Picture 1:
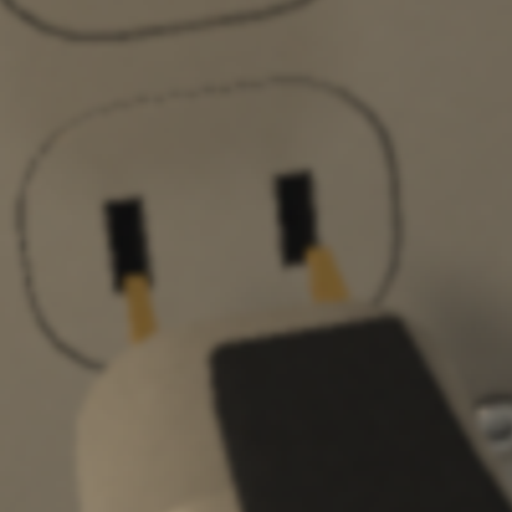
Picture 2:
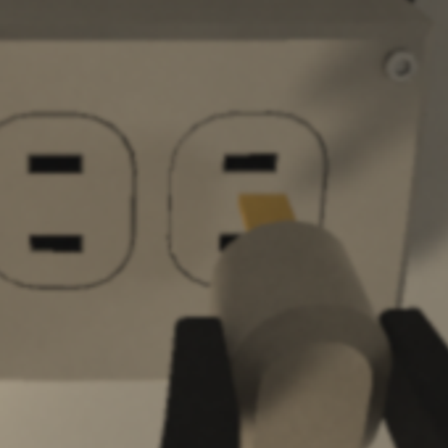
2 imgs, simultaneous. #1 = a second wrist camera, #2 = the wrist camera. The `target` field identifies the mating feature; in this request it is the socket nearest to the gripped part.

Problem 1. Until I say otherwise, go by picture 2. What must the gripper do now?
It's lined up and straight, so slide it straight in.
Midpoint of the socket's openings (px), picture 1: (213, 232)
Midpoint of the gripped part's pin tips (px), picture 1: (230, 300)
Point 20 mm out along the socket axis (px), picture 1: (252, 361)
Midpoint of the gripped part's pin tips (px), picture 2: (258, 240)
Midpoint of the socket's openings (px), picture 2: (247, 203)
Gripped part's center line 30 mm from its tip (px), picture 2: (296, 365)
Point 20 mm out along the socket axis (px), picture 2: (269, 270)
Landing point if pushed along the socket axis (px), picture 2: (247, 205)
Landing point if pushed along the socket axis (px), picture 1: (209, 232)
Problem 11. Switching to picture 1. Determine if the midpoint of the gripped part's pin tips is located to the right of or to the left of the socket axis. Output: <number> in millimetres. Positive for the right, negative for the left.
-0.3
